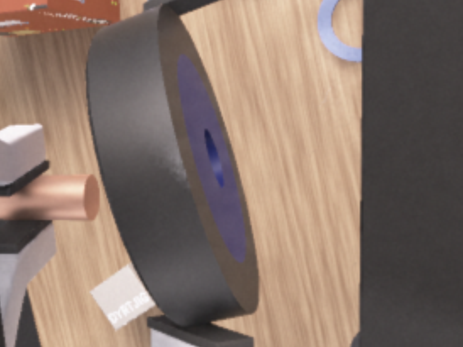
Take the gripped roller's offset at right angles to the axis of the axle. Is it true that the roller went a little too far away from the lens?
No
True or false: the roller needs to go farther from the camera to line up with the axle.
True
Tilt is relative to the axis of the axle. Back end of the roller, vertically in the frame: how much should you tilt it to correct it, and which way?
15°, down
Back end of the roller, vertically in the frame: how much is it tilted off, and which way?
15°, up
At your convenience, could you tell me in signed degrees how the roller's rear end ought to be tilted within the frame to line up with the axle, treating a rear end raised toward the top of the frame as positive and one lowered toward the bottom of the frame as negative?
-15°
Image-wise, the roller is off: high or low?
High
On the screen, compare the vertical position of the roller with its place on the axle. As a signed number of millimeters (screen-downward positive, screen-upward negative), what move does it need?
+3.7 mm
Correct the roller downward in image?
Yes
